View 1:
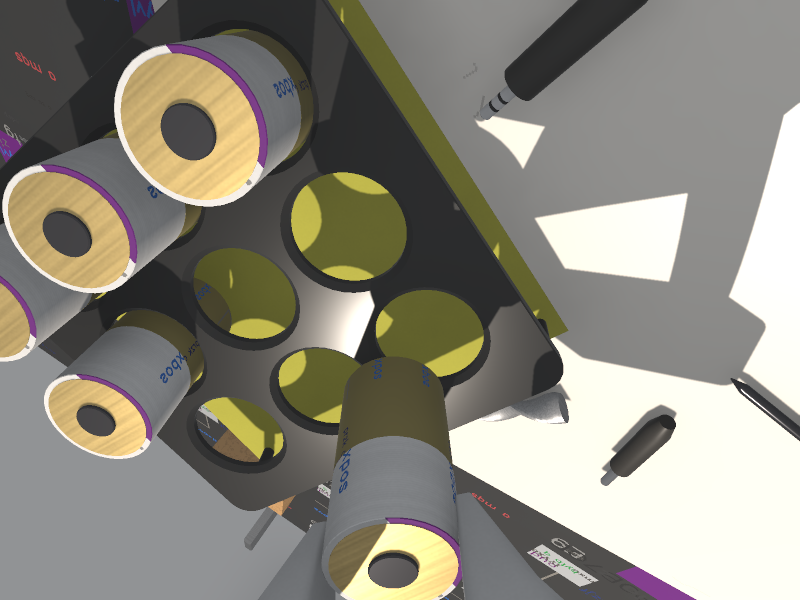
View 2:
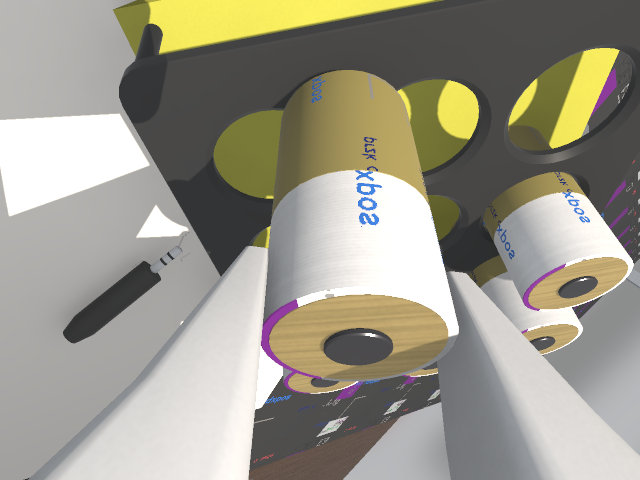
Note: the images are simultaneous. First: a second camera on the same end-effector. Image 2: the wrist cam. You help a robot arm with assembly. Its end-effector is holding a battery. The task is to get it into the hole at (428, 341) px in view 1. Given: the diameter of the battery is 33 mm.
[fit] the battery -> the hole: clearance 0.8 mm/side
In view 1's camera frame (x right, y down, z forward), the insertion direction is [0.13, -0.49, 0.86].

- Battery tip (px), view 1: (393, 397)
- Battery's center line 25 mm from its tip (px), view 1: (393, 452)
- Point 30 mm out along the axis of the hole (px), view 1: (420, 405)
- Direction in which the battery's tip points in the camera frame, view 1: [0.00, -0.47, 0.88]
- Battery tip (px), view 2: (344, 129)
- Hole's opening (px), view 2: (275, 166)
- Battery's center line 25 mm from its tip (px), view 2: (348, 195)
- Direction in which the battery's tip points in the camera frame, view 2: [0.00, -0.76, 0.65]
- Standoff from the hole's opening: 3 mm
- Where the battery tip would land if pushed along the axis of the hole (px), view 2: (342, 121)
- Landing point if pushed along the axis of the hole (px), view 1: (395, 390)
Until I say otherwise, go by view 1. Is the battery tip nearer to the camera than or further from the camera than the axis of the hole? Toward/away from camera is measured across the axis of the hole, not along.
Further
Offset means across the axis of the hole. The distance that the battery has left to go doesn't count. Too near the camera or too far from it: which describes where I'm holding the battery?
Too far from it.
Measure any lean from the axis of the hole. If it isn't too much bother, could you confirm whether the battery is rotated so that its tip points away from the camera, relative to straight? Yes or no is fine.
Yes
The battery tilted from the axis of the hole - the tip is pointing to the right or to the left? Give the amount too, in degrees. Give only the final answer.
7° left
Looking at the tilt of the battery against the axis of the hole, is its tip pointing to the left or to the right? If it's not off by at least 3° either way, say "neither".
Left
